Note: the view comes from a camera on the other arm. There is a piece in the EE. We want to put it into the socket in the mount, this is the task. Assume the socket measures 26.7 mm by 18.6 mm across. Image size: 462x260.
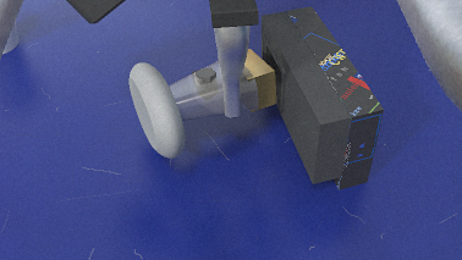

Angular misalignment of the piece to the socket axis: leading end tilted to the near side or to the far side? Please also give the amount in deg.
9° to the far side
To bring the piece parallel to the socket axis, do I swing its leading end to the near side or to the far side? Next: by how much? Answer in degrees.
9° to the near side
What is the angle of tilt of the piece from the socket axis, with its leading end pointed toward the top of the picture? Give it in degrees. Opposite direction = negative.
7
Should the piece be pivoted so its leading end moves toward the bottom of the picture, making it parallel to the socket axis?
Yes
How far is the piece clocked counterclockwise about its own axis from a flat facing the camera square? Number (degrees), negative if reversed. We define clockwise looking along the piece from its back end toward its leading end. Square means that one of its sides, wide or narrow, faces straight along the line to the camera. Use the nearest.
-34
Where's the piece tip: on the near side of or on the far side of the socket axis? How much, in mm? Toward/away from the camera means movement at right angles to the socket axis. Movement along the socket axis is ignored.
Hard to tell from this view: somewhere between 6.0 mm to the near side and 5.0 mm to the far side. A closer look or another angle would help.
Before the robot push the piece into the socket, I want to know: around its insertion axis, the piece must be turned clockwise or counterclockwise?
Clockwise
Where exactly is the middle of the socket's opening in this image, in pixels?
[272, 72]
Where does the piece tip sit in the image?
[263, 74]
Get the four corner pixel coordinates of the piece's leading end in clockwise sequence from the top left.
[250, 49], [275, 70], [276, 101], [253, 78]
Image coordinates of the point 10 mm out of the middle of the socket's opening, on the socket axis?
[252, 76]
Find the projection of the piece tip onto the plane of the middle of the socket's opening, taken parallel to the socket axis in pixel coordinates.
[274, 72]
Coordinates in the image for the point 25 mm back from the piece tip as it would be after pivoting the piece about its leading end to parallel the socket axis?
[212, 84]
